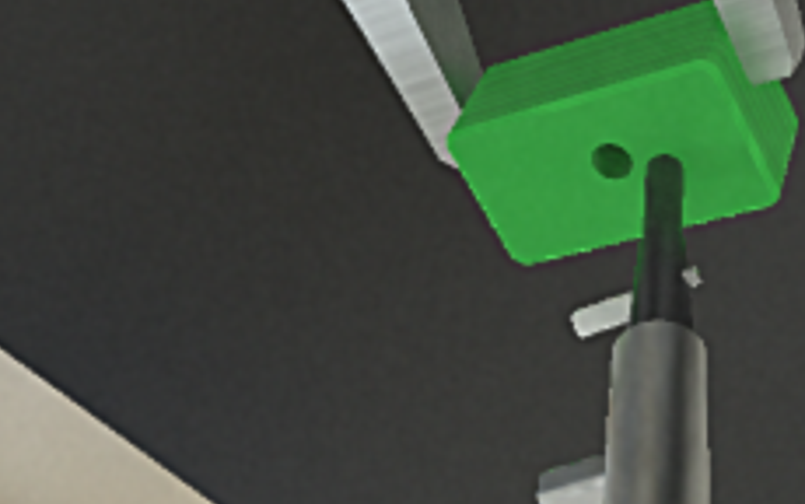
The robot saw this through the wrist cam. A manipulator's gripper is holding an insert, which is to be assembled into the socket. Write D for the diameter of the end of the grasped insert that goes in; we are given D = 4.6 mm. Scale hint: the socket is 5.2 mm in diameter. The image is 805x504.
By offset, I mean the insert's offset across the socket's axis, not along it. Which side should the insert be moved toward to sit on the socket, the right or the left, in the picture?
left
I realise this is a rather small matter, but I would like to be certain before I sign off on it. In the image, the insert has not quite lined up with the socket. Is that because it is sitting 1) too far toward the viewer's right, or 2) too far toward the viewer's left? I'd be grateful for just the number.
1
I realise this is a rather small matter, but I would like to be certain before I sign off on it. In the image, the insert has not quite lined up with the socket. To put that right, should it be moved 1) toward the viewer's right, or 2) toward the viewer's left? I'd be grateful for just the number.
2
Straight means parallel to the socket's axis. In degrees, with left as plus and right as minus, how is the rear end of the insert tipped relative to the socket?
-11°
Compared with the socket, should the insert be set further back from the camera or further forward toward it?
Further back
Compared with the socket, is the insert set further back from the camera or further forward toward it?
Further forward
